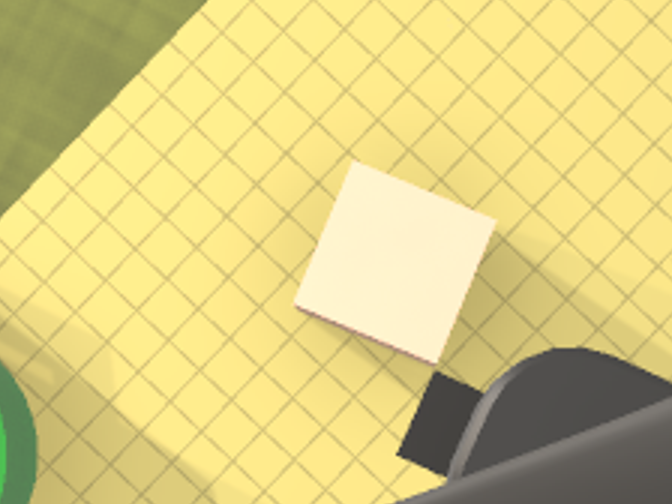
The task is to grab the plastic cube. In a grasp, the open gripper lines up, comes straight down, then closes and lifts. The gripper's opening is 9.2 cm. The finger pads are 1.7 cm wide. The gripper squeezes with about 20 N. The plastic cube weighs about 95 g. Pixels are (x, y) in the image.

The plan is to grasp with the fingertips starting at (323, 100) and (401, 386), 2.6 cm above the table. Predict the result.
It's held firmly, and lifts cleanly.
